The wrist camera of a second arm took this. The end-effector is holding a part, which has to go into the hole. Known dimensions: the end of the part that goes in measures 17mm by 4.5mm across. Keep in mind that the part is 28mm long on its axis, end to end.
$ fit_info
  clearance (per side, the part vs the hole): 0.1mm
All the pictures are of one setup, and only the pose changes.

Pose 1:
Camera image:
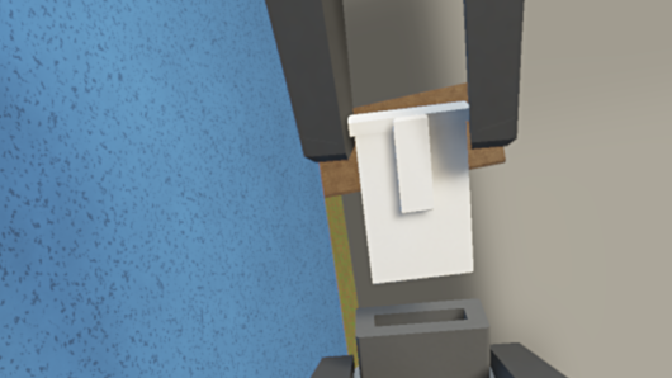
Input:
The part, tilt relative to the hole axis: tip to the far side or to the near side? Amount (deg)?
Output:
far side, 1.4°
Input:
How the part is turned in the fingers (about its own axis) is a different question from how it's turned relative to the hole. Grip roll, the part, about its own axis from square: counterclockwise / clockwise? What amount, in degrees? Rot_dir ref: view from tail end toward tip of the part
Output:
counterclockwise, 8.5°
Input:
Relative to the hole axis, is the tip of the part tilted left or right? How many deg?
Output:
right, 1.5°
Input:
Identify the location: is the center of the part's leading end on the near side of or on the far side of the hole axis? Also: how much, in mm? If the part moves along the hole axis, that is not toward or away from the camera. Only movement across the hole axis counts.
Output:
near side, 6 mm
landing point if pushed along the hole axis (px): (424, 332)
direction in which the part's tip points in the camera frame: [0.12, 0.90, 0.43]

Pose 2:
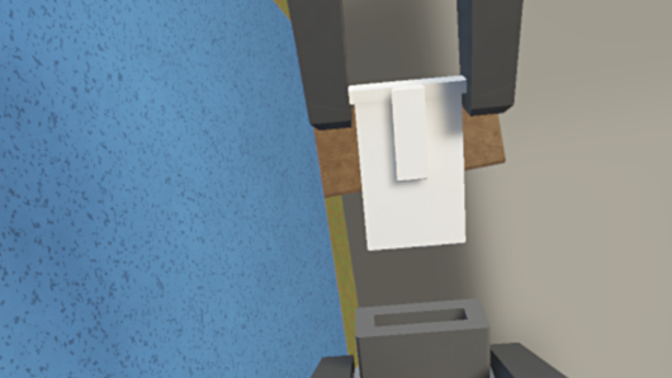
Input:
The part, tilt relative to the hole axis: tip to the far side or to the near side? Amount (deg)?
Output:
0.0°
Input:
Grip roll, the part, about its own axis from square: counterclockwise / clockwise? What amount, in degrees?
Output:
0.0°
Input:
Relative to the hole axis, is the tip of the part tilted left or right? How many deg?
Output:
0.0°
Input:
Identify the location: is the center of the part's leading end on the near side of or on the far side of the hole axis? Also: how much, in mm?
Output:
0 mm
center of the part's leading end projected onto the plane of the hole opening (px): (419, 317)
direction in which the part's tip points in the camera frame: [0.10, 0.91, 0.41]

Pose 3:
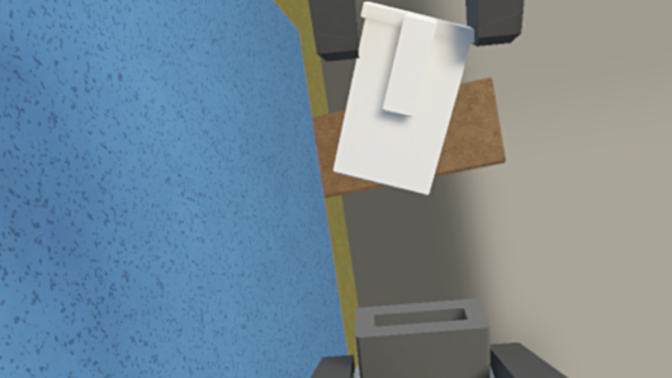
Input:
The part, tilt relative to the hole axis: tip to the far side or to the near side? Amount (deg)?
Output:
far side, 0.4°
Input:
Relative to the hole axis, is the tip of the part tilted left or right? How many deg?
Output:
left, 17.7°
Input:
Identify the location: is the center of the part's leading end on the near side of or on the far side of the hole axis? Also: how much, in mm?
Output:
far side, 3 mm
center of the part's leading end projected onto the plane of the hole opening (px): (391, 311)
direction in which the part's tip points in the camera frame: [-0.21, 0.88, 0.42]

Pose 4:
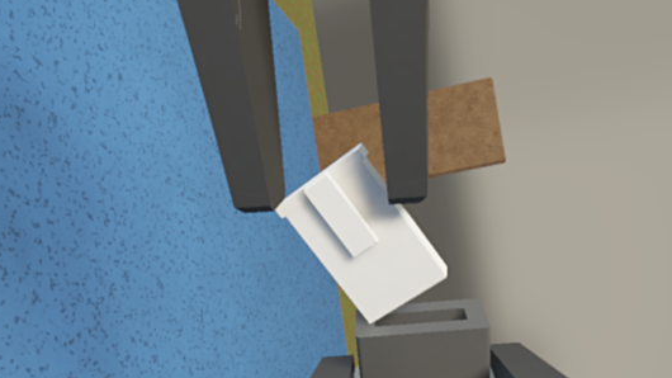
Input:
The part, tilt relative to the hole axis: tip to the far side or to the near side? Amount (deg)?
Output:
near side, 5.1°
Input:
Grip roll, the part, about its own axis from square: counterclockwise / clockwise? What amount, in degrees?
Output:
clockwise, 0.8°
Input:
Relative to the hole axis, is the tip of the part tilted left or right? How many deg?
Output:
right, 31.6°
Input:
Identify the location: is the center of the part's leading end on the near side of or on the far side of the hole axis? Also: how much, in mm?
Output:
0 mm
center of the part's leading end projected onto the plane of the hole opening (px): (410, 318)
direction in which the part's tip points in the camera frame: [0.60, 0.77, 0.23]
